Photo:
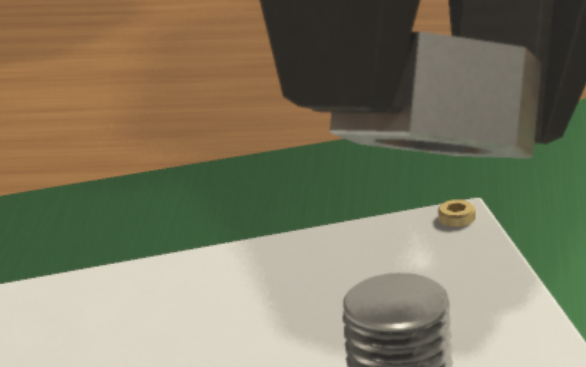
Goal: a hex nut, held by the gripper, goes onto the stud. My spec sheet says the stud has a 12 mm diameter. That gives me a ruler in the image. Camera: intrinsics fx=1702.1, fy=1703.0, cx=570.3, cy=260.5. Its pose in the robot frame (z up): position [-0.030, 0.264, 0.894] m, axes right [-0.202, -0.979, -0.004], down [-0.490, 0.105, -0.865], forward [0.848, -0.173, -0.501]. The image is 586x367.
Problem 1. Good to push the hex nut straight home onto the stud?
Not yet. Tilt the hex nut's upper end 9° to the left and 30° toward the viewer, pivoting on its lower end. Shift the hex nut 4.9 mm to the left and 0.8 mm away from the viewer. Then slide it straight on.
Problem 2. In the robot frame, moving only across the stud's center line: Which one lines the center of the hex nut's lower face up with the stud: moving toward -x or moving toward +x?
+x
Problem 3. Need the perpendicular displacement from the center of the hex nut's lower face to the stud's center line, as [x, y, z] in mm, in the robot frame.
[1.3, 4.8, 0.0]
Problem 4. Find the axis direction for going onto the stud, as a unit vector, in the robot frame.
[0.00, 0.00, -1.00]
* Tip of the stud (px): (395, 297)
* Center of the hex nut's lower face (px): (433, 146)
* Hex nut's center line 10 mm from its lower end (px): (442, 50)
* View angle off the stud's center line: 59°
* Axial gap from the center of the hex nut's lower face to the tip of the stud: 18.5 mm
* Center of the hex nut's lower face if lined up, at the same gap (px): (385, 145)
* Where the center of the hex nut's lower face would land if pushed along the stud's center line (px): (440, 299)
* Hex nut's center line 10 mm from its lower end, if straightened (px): (428, 57)
